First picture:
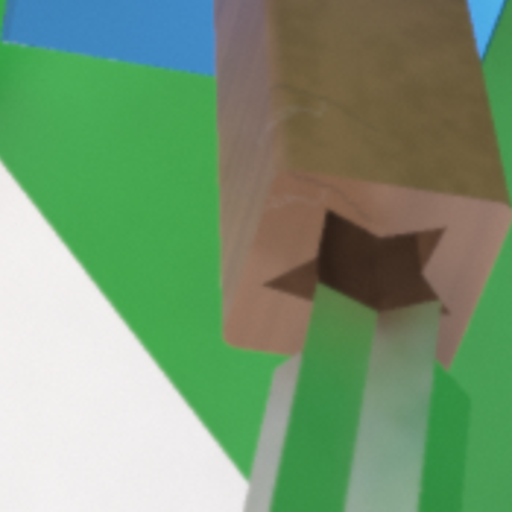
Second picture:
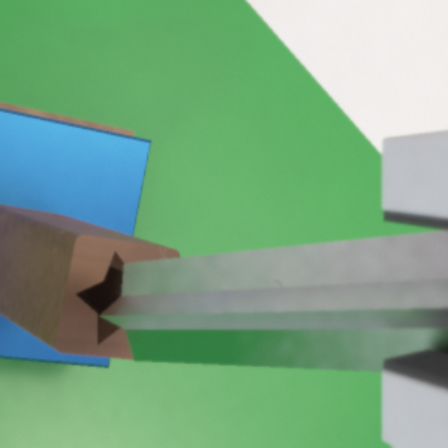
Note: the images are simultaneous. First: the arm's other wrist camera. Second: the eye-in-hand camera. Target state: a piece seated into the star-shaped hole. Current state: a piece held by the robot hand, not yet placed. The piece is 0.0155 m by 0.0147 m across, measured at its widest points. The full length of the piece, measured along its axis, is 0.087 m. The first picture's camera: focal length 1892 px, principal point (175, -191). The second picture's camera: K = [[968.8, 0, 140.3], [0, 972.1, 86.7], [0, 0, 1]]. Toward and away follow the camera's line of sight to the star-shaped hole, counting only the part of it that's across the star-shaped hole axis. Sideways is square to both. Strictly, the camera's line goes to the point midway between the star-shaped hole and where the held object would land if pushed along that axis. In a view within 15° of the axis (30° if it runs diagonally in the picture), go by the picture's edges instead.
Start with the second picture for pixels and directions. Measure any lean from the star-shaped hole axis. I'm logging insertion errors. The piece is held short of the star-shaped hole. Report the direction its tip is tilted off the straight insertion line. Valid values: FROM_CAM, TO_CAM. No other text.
TO_CAM
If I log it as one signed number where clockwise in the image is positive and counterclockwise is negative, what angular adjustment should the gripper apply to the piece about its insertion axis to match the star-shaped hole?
12.1°
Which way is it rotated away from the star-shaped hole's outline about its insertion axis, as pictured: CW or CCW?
CCW
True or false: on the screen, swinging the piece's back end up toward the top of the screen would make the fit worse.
True
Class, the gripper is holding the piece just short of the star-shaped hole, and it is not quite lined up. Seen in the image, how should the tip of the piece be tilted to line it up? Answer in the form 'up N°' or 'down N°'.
up 13.9°
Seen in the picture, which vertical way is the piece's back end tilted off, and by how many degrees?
Up, 13.9°
